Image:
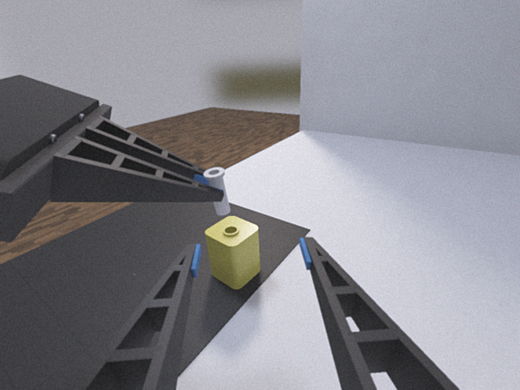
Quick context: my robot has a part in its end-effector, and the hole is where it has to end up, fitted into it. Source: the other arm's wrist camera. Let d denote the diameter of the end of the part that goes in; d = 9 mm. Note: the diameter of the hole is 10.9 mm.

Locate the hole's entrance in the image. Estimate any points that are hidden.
(230, 229)
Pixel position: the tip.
(223, 211)
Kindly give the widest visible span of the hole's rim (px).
13
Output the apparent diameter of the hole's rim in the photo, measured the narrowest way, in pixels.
7
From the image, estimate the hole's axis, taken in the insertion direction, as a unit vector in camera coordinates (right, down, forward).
[0.04, 0.89, 0.46]
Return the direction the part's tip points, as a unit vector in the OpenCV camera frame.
[0.12, 0.84, 0.53]
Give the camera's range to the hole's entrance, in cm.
23.6 cm
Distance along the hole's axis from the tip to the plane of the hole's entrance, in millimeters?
45 mm
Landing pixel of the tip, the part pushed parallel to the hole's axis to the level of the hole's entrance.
(230, 265)
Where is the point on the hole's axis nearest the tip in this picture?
(225, 182)
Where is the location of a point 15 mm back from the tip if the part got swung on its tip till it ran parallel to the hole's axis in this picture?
(220, 190)
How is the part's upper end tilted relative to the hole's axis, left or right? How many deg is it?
5 deg left
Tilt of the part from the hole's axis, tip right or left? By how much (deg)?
5 deg right
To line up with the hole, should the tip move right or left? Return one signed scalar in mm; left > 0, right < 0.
-4
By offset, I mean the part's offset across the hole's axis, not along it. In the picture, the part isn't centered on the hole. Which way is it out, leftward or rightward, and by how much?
Leftward, 4 mm
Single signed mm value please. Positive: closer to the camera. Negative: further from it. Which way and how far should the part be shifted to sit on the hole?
-44
